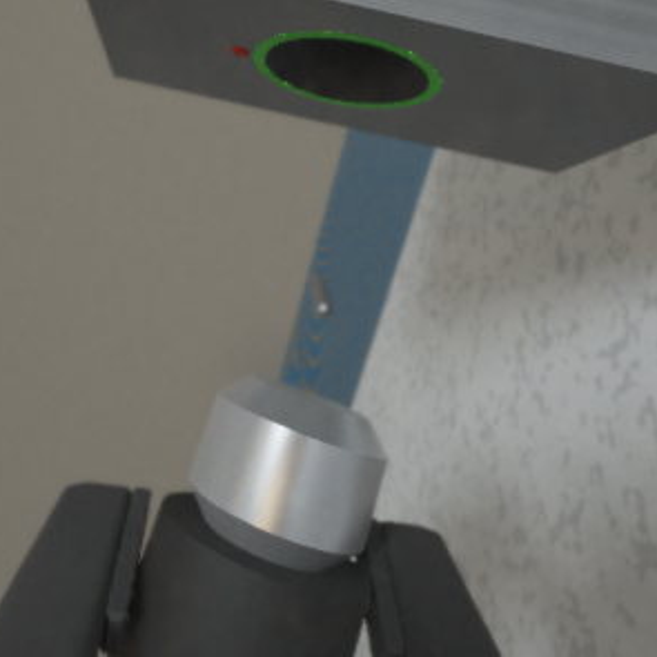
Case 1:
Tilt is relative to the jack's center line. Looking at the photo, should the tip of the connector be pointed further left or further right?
It should be pointed further left.
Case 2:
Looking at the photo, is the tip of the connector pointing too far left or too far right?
It's pointing too far right.
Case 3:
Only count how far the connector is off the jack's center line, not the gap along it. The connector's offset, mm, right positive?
2.2 mm
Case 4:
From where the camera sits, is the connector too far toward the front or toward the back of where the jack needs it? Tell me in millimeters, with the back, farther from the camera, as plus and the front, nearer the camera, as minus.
+4.2 mm
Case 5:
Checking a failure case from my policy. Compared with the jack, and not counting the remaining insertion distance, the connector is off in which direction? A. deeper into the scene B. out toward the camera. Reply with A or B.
A
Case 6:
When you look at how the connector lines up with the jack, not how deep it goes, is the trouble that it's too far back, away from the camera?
Yes
